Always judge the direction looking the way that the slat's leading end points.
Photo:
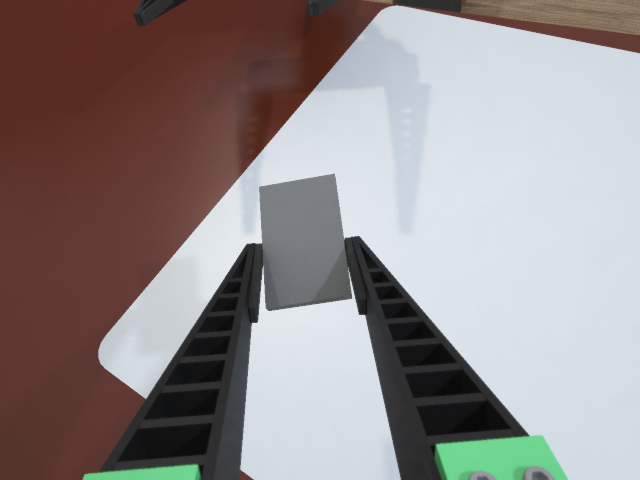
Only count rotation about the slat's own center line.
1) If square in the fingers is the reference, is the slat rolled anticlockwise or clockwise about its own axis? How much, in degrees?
Anticlockwise, 8.9 deg
